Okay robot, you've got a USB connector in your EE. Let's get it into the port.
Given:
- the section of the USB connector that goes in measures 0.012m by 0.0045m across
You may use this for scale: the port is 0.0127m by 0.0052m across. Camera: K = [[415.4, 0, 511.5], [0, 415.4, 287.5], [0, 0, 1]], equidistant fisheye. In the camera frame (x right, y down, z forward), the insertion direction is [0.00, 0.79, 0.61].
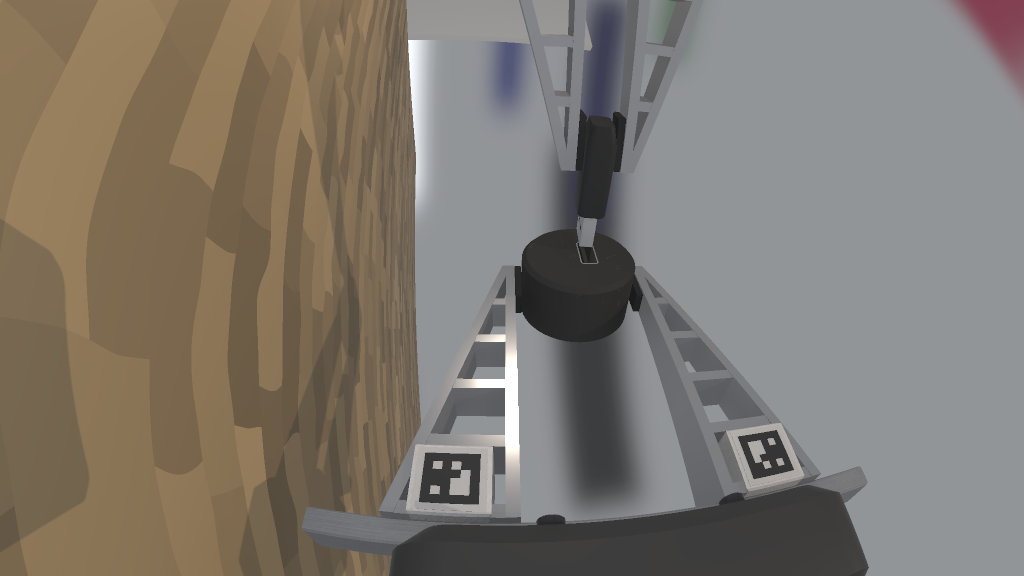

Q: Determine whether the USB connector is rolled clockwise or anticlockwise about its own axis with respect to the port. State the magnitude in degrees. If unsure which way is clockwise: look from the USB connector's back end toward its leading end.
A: 3° clockwise
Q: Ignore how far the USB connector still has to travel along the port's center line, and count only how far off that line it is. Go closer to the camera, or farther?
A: Closer.
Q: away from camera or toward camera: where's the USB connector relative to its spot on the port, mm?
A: away from camera, 5 mm
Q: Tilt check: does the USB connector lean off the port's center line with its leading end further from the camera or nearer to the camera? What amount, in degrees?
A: 1° further
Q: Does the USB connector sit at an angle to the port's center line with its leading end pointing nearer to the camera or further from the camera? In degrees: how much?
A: 1° further
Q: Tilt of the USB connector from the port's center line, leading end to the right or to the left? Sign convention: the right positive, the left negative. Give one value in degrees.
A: -3
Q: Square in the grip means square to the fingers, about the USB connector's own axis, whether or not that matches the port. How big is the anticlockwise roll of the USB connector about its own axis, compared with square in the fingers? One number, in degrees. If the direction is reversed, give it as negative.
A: -3
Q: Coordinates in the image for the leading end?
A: (584, 237)
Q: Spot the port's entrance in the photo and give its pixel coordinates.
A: (586, 252)
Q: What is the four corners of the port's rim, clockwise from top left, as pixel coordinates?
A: (576, 243), (591, 243), (597, 263), (582, 263)
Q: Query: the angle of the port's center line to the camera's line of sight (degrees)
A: 58
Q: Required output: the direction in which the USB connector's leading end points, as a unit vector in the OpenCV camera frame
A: [-0.04, 0.77, 0.63]
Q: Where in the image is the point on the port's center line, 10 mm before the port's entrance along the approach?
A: (589, 227)
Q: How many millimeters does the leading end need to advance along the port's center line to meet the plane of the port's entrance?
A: 3 mm
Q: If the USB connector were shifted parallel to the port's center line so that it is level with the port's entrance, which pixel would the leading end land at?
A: (583, 244)
